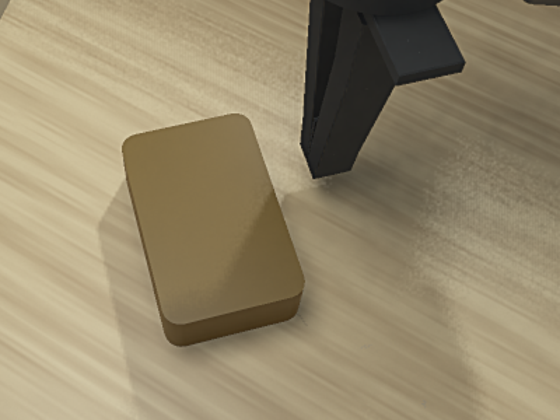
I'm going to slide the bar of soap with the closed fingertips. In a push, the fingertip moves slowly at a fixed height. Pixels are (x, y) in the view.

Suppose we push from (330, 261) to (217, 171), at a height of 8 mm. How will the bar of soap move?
It slides, and turns counterclockwise by about 15° (seen from above).
